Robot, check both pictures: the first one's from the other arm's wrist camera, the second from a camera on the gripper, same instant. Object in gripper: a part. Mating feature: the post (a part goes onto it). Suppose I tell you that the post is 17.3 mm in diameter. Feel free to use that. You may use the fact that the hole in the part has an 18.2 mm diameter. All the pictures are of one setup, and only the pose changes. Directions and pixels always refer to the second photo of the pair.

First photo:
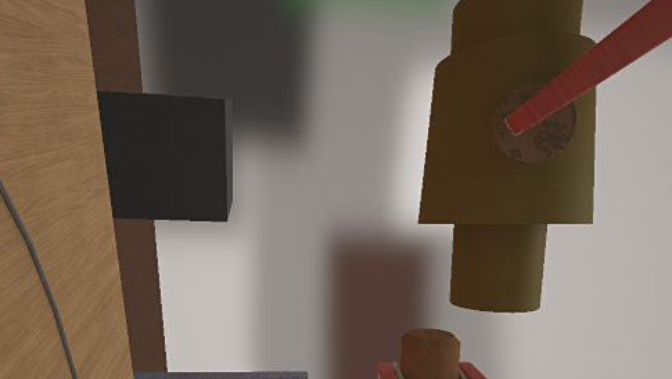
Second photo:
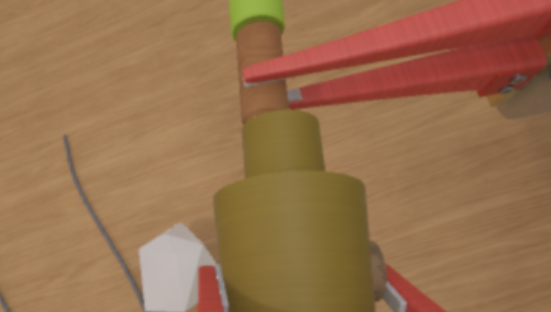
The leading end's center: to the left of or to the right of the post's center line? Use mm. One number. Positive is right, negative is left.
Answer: 4.4
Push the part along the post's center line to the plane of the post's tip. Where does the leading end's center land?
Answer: x=277, y=100

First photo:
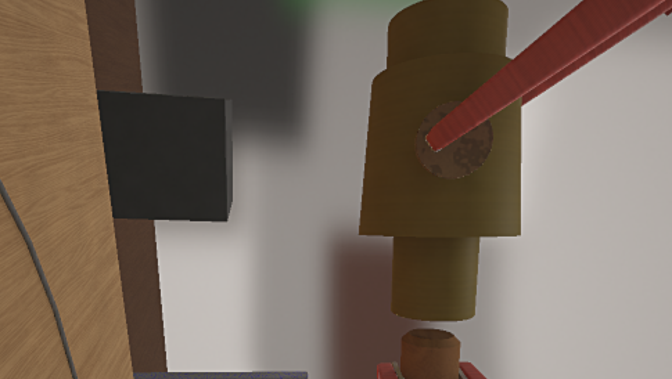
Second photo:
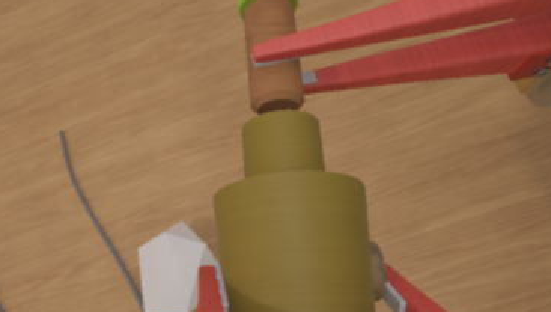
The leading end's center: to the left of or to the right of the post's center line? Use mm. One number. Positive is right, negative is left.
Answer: 0.0
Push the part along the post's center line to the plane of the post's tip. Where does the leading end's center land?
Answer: x=277, y=109
